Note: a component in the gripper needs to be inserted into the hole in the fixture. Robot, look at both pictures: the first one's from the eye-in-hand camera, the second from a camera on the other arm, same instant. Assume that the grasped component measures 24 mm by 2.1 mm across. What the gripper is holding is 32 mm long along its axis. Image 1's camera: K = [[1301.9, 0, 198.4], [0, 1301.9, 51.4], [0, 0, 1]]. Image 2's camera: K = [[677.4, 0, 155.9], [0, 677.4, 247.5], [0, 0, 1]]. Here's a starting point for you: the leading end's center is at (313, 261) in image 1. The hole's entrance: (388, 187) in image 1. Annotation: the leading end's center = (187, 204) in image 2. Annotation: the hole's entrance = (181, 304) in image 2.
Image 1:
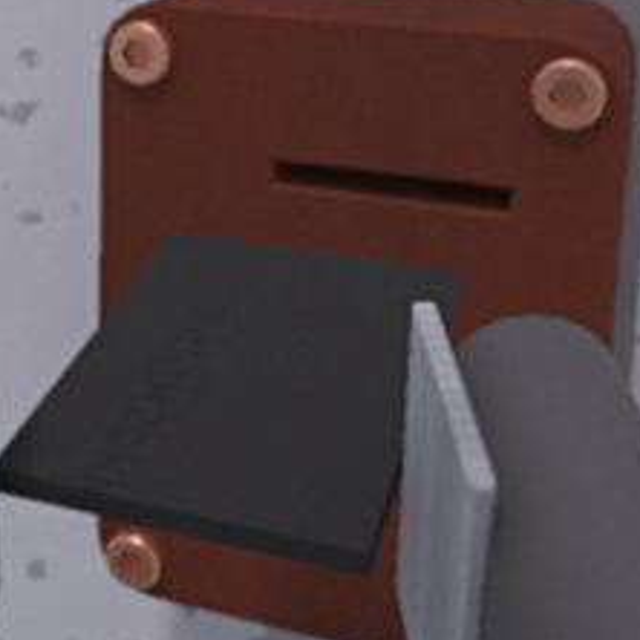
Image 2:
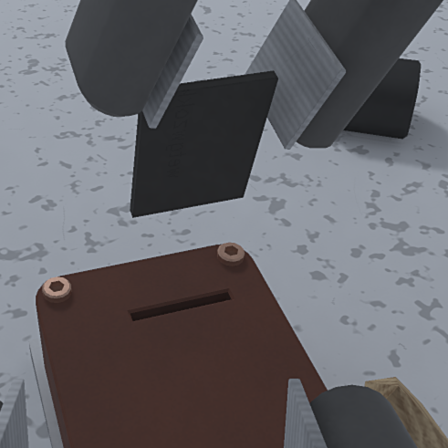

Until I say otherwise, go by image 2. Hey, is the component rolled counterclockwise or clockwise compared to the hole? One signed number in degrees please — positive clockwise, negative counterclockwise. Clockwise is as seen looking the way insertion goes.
0
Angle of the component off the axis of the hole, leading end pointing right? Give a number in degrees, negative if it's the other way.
-4
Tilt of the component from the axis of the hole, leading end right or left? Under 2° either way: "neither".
Left
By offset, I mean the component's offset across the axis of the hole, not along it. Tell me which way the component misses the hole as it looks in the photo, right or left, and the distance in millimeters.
Left, 0.7 millimeters
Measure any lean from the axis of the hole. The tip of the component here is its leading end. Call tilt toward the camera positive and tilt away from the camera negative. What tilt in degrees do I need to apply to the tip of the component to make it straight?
+9°
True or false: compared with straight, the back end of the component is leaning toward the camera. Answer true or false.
true
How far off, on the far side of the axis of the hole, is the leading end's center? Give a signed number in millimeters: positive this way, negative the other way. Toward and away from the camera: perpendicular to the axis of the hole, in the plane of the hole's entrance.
2.0
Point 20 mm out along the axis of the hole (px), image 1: (339, 249)
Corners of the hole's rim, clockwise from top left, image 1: (273, 161), (510, 190), (509, 214), (273, 184)
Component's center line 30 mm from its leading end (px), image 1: (181, 499)
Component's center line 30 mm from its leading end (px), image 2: (209, 91)
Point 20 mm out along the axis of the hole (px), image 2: (187, 243)
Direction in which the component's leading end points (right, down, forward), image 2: [-0.09, 0.58, 0.81]
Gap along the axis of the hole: 29.3 mm
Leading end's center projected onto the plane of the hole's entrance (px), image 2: (179, 298)
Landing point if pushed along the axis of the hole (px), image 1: (390, 167)
